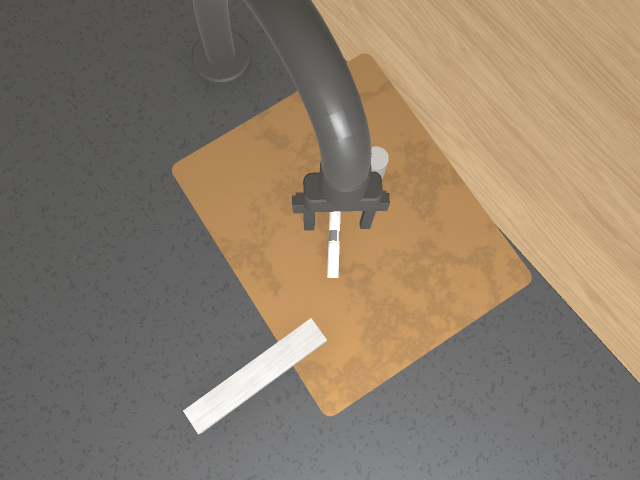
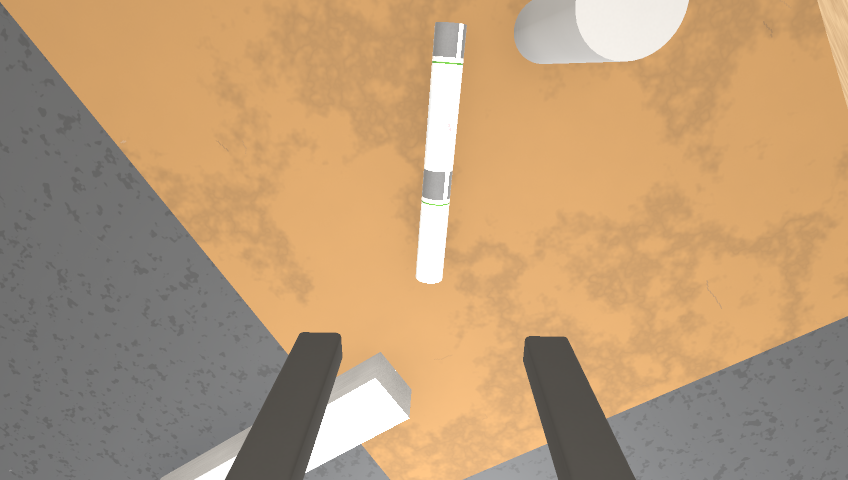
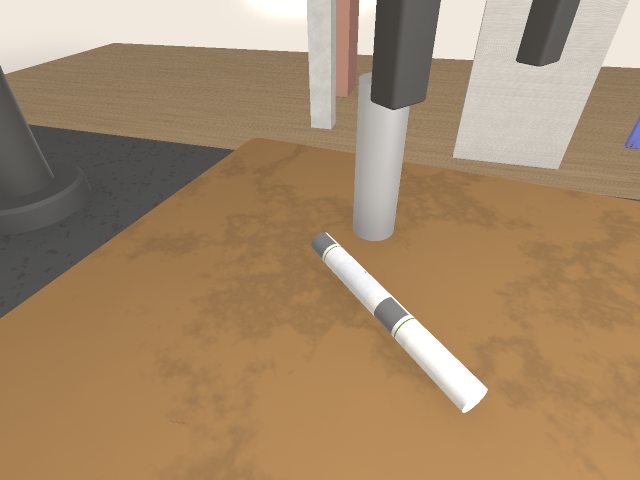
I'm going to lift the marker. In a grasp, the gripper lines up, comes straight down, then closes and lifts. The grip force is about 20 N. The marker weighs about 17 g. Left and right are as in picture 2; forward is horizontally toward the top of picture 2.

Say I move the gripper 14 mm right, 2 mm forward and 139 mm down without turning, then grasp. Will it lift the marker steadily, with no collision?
Yes
